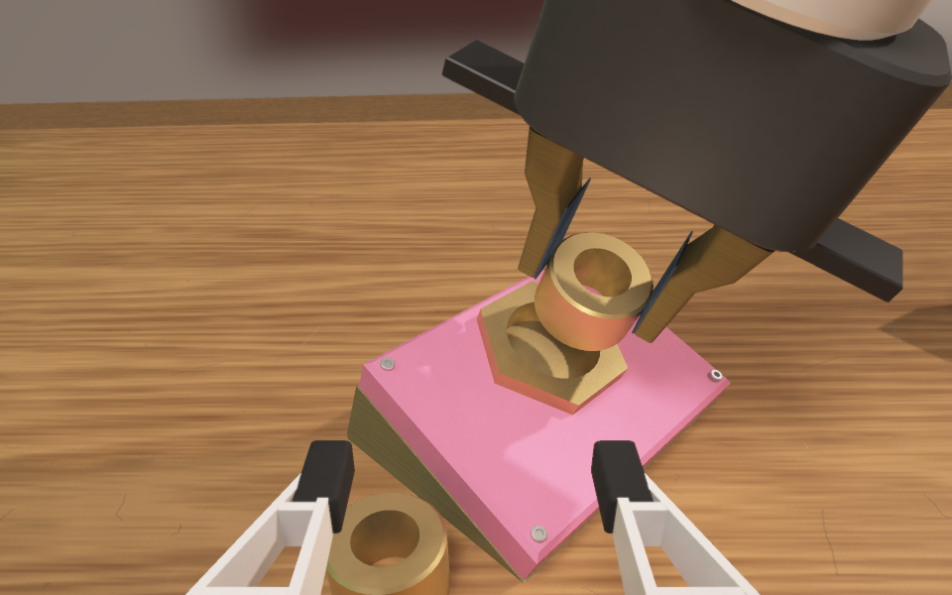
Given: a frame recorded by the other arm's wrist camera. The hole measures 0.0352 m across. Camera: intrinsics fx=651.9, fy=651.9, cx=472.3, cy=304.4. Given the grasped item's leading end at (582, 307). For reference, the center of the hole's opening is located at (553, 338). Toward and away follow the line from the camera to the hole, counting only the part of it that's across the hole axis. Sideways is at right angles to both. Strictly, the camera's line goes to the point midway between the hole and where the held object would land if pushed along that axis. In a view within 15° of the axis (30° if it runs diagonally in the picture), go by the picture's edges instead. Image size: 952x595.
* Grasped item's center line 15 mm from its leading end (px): (596, 282)
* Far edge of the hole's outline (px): (569, 309)
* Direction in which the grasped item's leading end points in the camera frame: [-0.17, 0.55, 0.82]
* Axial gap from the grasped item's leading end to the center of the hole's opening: 14 mm
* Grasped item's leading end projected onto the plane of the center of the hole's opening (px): (568, 333)
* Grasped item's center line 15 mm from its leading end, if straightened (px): (599, 277)
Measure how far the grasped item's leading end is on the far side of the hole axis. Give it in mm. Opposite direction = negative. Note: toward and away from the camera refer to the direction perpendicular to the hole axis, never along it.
6
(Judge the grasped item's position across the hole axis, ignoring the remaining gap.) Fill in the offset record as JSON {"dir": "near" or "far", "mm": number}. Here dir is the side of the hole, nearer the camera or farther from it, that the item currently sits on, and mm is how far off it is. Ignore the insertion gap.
{"dir": "far", "mm": 6}
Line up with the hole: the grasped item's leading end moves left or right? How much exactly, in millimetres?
4 mm left
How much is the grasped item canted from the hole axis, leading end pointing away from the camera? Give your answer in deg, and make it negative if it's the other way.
10
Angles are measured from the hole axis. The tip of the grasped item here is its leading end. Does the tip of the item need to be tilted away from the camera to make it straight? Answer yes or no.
no
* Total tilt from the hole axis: 10°
